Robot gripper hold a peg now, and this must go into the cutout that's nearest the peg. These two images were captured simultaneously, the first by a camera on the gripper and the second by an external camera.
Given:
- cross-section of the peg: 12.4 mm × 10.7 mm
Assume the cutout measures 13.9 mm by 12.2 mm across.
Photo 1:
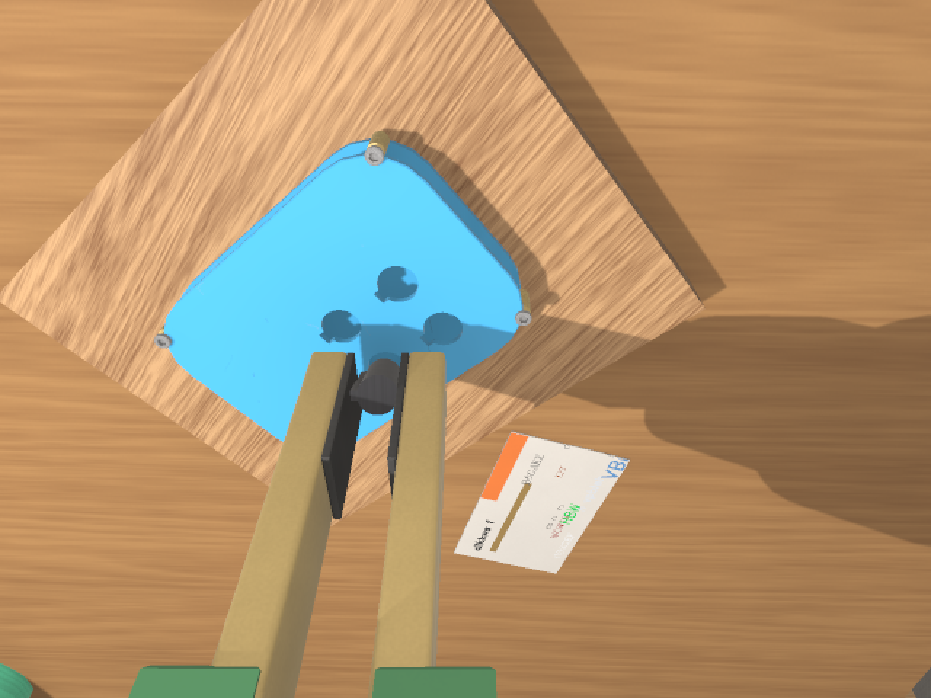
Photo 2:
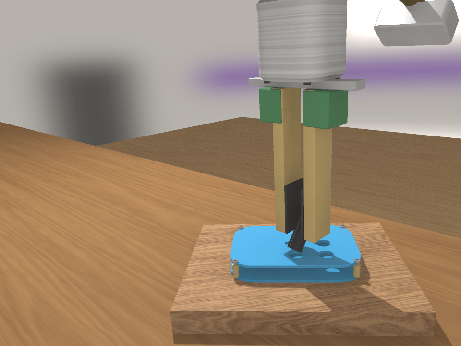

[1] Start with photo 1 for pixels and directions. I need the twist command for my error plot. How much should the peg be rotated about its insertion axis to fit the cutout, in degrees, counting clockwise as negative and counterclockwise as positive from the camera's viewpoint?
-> 40°

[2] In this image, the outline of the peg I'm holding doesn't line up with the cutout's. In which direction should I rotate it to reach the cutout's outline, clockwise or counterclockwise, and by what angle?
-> Counterclockwise, 40°.

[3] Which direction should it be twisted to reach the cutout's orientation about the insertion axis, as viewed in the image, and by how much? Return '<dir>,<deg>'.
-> counterclockwise,40

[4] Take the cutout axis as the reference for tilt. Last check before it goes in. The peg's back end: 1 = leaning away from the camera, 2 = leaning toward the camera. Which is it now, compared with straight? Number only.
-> 2

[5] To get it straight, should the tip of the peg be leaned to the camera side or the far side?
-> Lean it 31° to the camera side.

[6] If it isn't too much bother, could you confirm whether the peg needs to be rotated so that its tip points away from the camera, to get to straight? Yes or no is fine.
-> No
